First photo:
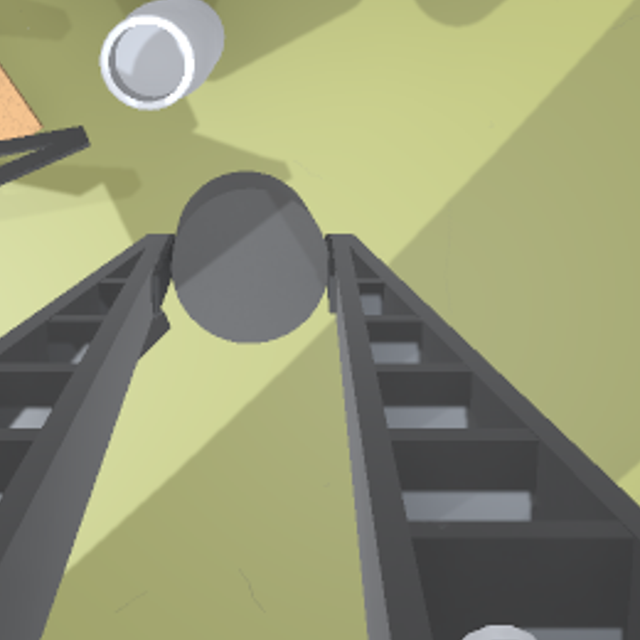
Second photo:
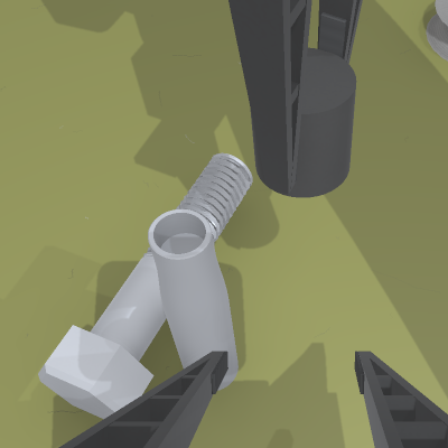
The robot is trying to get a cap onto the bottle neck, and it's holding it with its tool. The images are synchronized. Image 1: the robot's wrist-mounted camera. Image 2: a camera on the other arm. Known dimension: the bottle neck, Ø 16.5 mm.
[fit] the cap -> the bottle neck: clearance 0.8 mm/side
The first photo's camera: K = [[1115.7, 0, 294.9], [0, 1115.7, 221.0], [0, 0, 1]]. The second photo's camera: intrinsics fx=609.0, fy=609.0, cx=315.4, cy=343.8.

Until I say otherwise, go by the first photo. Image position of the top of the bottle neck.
(147, 63)
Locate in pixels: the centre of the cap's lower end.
(245, 239)
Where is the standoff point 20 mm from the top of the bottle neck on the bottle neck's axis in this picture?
(133, 72)
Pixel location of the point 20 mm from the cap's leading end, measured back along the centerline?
(250, 263)
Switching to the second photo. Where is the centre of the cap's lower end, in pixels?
(302, 164)
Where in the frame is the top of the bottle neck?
(179, 232)
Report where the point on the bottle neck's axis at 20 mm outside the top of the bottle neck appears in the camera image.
(166, 178)
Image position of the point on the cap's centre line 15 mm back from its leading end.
(302, 111)
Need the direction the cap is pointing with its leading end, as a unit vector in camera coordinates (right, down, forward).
[-0.01, 0.53, 0.85]
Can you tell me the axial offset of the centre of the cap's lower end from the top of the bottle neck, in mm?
19.8 mm
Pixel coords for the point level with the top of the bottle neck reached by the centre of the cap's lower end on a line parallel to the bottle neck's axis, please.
(300, 218)
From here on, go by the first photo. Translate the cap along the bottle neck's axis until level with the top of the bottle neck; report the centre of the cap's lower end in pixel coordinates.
(248, 214)
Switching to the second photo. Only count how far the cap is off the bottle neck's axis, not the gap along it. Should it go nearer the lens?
Yes
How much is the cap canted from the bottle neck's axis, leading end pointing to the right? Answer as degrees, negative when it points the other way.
1
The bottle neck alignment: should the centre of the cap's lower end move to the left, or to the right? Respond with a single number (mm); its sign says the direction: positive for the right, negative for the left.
-31.9
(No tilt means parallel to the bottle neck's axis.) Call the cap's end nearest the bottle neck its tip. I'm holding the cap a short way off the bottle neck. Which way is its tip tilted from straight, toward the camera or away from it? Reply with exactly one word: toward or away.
toward
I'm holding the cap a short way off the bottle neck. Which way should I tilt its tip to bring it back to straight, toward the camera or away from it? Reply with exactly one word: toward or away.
away
